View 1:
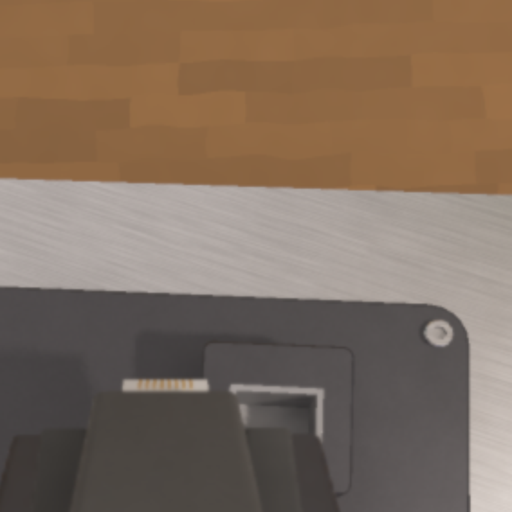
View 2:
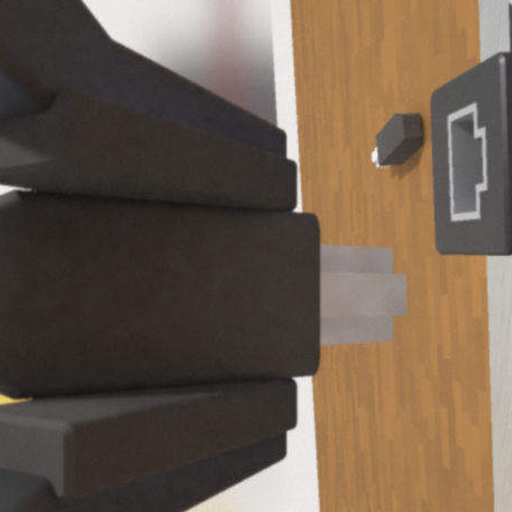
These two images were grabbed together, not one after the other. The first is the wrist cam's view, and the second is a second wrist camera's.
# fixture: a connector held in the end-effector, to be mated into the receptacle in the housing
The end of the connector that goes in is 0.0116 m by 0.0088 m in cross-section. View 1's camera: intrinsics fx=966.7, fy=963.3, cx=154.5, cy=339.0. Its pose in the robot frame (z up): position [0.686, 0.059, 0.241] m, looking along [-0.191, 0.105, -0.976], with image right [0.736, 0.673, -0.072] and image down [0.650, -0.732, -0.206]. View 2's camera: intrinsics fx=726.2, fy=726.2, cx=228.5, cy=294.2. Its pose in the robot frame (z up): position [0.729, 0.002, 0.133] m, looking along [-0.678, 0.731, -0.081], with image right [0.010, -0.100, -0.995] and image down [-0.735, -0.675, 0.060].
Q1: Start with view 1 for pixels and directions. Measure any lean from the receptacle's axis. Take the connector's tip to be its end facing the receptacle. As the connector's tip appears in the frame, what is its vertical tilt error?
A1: Tip tilted up
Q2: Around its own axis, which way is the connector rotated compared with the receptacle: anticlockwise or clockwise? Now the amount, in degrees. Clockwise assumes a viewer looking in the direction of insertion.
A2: 3 degrees anticlockwise
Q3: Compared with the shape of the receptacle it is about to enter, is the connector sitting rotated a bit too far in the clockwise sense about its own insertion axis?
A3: No
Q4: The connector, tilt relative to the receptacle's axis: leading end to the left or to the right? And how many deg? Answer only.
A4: 3 degrees left
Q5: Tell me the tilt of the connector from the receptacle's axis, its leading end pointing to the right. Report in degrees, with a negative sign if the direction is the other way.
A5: -3
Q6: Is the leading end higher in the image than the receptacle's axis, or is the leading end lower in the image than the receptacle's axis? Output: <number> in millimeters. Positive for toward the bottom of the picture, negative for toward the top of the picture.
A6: -0.6
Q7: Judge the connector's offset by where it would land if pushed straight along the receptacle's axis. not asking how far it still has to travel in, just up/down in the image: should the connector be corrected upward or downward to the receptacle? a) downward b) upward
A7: a
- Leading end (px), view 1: (165, 401)
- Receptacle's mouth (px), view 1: (275, 416)
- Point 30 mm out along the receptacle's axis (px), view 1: (288, 384)
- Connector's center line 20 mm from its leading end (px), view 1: (165, 459)
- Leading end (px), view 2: (375, 294)
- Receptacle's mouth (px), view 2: (463, 164)
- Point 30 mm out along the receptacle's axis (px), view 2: (231, 175)
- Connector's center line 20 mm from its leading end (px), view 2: (247, 294)
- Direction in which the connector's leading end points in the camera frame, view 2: [0.83, 0.00, 0.55]
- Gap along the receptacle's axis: 12.4 mm
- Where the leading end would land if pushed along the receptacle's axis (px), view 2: (468, 288)
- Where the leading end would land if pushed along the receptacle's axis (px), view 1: (170, 412)
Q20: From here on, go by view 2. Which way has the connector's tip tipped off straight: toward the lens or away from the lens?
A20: Away from the lens, by 29°.
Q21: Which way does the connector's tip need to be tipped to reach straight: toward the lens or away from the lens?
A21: Toward the lens, by 29°.
